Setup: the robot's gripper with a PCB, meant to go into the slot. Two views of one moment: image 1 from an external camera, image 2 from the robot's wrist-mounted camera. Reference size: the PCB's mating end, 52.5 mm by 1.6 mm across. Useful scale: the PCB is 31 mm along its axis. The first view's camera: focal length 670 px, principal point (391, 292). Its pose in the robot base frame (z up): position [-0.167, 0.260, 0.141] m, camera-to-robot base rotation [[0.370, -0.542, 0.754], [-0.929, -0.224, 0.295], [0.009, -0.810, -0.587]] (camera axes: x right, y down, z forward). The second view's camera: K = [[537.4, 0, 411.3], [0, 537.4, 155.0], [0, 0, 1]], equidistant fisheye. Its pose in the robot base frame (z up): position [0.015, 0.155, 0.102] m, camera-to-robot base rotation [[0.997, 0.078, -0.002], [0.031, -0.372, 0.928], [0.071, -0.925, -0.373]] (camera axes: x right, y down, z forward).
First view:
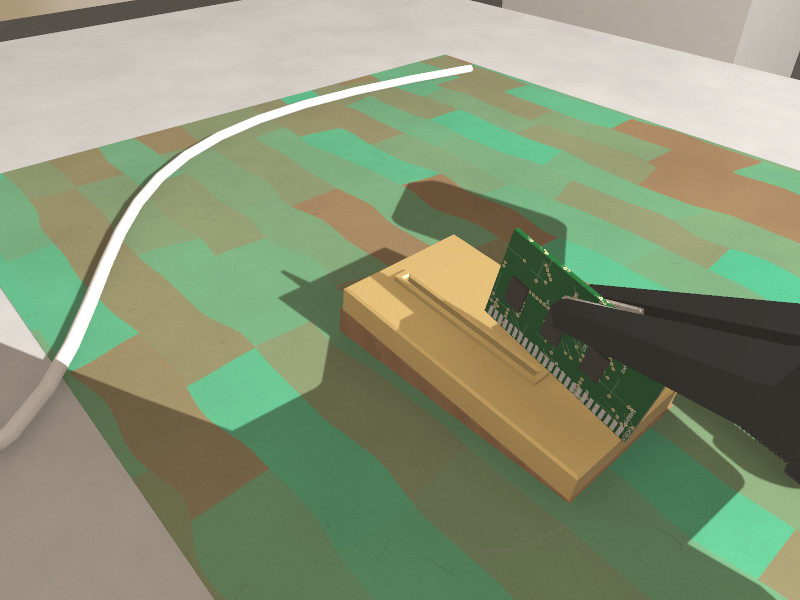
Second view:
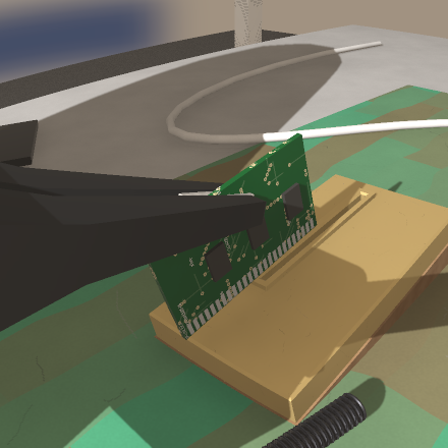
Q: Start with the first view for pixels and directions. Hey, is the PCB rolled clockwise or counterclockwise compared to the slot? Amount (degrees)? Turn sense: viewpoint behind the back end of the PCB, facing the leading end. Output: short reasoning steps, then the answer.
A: Across its leading end, its midline runs from (487, 311) to (623, 439)
Matched to the slot, that would run from (483, 313) to (627, 436)
So it's rolled about 4° clockwise
Answer: clockwise, 4°
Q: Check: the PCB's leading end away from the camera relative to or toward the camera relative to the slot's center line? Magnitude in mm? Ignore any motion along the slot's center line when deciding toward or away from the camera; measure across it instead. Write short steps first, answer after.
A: The first view: leading end at (550, 371), slot at (466, 320)
The second view: leading end at (254, 277), slot at (317, 231)
Let g be the gap along the axis, d the offset away from the first view's camera, and s the offset to the right in the first view
s ≈ 26.5 mm
In the first view it looks -8.8 mm out along the axis: 0.75 g + 0.66 d - 0.06 s = -8.8
In the second view it looks -18.4 mm across the axis (right is positive): 0.99 d - 0.16 s = -18.4
Solving: g = 3.0 mm, d = -14.3 mm
Answer: toward, 14.3 mm
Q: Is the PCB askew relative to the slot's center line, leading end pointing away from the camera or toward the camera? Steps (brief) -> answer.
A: Leading end at (550, 371)
30 mm back along its center line: (590, 294)
If it were straight, that would be at (579, 287)
The difference has a component of 4.2 px toward the camera
At about 2.48 px/mm, that's 4.2 / 2.48 = 1.7 mm
Its back end leans asin(1.7 / 30) = 3° that way, so its leading end points away from the camera
Answer: away
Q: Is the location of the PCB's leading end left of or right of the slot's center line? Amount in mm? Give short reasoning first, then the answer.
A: Leading end at (550, 371), slot at (466, 320)
Gap along the axis ≈ 3.0 mm
Pushed straight in, it lands at (548, 378)
Its miss has a component of 93.6 px right
Scale that way ≈ 3.53 px/mm
Offset = 93.6 / 3.53 = 26.5 mm
Answer: right, 26.5 mm
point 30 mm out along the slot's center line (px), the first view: (483, 239)
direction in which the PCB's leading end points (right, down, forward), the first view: [-0.15, 0.70, 0.70]
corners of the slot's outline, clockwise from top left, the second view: (260, 275), (360, 193), (365, 194), (265, 278)
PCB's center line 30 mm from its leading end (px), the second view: (228, 188)
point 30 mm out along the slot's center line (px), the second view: (311, 144)
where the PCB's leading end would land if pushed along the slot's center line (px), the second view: (256, 286)
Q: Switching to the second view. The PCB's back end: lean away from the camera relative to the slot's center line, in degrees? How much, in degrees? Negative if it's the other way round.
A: -5
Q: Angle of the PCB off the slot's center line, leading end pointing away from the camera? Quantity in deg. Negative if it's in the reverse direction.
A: 5
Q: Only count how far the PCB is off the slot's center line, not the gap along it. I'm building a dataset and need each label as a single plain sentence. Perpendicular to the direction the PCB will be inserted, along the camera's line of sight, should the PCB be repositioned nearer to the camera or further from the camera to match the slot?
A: It should be repositioned further from the camera.
